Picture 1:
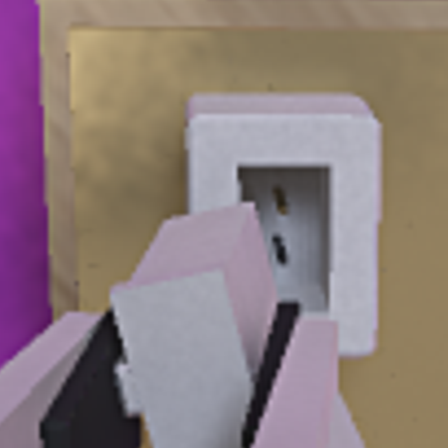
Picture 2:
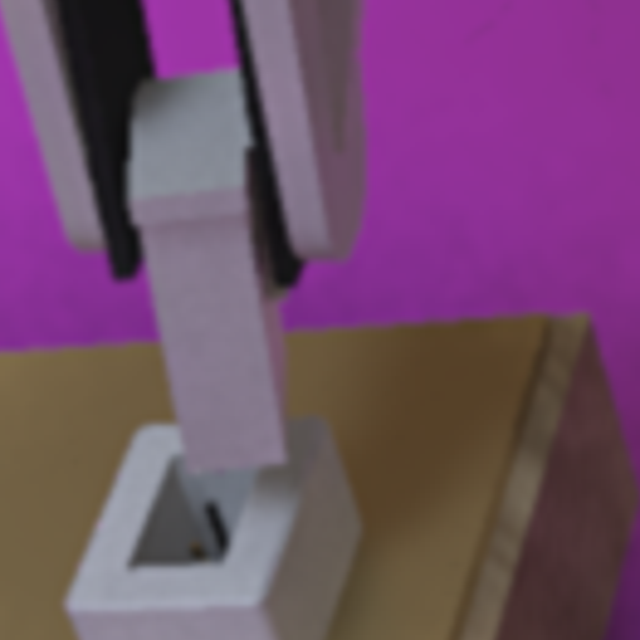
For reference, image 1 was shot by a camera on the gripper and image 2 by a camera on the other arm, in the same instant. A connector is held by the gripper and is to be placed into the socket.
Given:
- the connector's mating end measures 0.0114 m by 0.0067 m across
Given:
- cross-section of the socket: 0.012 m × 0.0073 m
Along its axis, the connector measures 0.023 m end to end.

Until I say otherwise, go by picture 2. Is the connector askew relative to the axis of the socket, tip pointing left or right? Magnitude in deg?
7 degrees left
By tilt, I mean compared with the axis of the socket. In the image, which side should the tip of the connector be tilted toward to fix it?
Right
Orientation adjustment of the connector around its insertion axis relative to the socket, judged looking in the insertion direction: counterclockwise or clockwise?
clockwise
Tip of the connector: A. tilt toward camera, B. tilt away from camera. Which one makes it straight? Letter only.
A
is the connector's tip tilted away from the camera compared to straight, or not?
yes
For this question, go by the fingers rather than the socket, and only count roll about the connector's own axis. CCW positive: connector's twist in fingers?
+14°
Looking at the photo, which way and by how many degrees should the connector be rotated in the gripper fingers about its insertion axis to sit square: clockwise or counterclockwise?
clockwise, 14°
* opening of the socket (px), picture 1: (284, 240)
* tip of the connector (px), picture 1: (229, 281)
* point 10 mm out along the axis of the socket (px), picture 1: (294, 272)
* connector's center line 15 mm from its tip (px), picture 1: (206, 340)
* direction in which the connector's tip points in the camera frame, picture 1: [0.00, -0.34, 0.94]
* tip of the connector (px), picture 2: (238, 417)
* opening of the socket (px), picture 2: (196, 508)
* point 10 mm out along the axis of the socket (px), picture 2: (155, 397)
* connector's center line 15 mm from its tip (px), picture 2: (206, 237)
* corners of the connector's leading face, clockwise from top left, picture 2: (191, 370), (287, 360), (286, 466), (188, 476)
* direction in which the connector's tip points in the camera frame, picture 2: [0.16, 0.66, 0.73]
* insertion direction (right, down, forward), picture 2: [0.29, 0.66, 0.69]
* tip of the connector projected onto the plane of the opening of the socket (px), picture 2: (263, 490)
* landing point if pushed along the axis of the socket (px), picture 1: (225, 260)
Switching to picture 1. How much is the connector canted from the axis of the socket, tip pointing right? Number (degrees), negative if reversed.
8
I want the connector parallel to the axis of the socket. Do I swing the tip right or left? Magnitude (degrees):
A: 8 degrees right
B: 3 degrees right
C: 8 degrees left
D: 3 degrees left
C
